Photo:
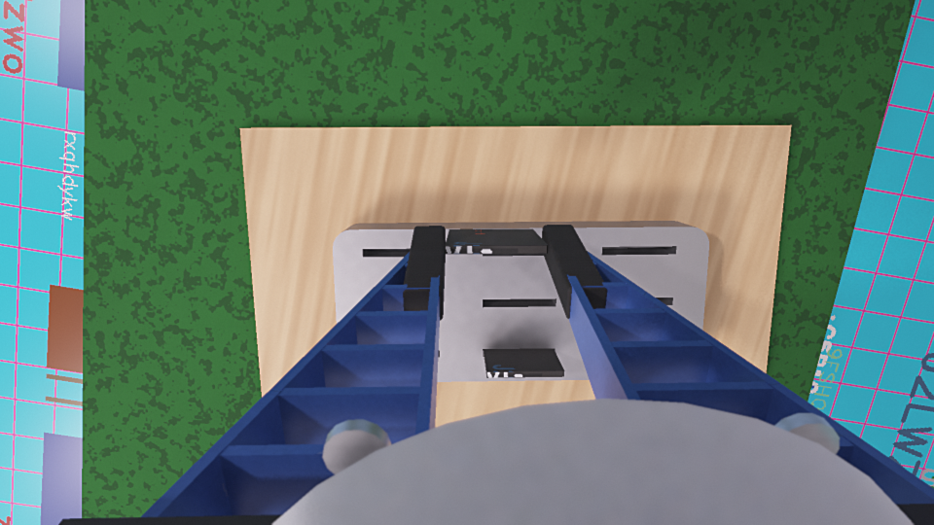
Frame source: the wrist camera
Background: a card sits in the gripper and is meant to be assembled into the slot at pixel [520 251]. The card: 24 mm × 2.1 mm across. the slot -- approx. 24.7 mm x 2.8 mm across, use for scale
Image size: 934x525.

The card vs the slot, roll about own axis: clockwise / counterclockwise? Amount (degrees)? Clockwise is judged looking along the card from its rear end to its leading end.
0°
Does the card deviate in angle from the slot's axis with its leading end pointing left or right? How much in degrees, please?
right, 1°
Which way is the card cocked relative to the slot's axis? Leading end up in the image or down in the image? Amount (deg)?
down, 1°
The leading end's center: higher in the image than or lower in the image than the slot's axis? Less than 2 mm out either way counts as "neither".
higher
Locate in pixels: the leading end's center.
[491, 232]
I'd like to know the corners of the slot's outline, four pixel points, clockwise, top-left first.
[482, 247], [557, 247], [557, 255], [482, 256]
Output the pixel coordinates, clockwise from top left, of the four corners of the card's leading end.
[449, 229], [532, 228], [532, 235], [449, 236]
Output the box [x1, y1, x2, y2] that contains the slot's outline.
[482, 247, 557, 256]
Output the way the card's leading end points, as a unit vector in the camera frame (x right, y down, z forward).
[0.00, -0.18, 0.98]
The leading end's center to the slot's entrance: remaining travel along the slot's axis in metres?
Can't tell exactly when looking along the axis: about 0.015 to 0.034 m. A look from the side would settle it.
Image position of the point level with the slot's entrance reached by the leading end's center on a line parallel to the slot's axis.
[487, 223]
